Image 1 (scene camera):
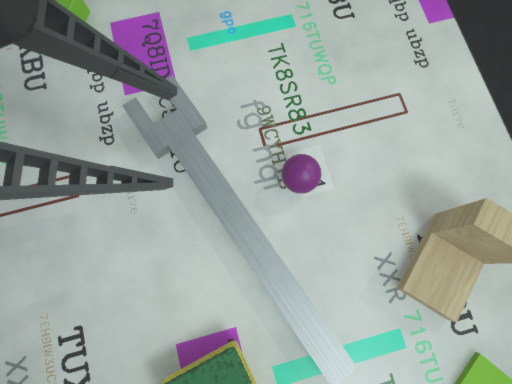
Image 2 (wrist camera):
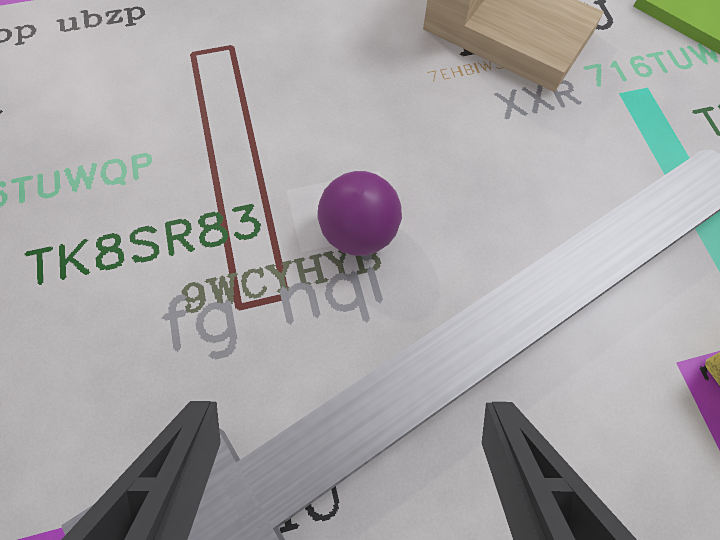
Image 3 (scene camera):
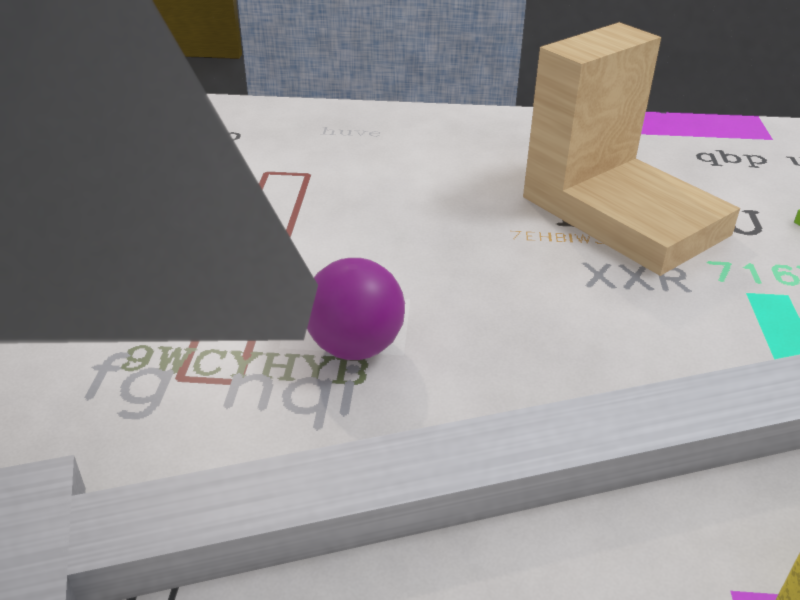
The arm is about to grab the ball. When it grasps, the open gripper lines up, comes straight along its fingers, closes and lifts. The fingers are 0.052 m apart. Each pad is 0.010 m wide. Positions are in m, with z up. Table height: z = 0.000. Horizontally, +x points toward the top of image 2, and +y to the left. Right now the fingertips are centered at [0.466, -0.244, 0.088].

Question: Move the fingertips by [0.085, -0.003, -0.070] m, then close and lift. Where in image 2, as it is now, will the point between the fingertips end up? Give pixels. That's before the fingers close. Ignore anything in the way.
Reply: [361, 217]

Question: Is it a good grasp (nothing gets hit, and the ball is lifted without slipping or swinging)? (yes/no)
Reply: yes

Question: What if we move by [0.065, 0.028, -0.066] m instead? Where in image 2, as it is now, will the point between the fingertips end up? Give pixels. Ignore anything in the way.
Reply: [272, 262]

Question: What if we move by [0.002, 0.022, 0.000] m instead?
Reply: [239, 411]

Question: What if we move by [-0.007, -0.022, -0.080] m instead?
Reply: [420, 483]

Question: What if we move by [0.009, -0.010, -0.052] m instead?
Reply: [387, 419]

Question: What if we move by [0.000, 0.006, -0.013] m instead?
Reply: [321, 431]

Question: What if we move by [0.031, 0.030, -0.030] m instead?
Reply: [240, 319]

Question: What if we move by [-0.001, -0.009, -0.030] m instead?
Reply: [386, 446]
